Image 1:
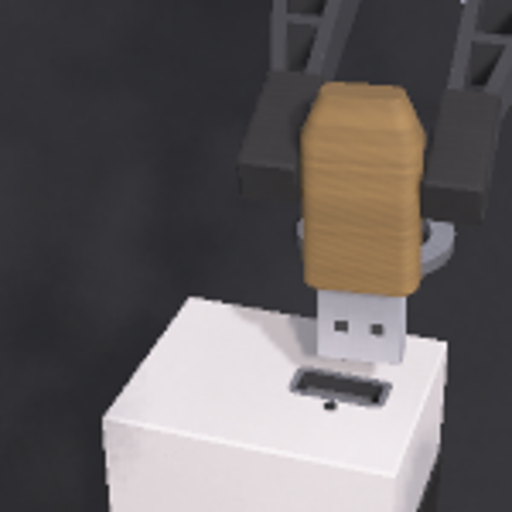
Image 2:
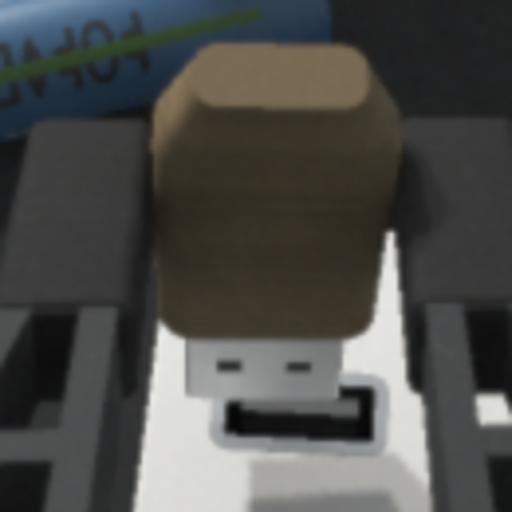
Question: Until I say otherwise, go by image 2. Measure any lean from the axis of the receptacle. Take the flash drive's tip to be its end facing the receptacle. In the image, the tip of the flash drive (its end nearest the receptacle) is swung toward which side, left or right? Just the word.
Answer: left
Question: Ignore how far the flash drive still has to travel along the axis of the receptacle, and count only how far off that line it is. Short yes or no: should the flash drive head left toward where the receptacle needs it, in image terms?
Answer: No
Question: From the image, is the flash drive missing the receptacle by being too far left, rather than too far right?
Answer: Yes
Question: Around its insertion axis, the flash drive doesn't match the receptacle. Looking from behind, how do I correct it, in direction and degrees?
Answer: Clockwise by 4°
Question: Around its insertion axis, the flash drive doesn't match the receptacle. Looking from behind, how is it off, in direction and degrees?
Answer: Counter-clockwise by 4°
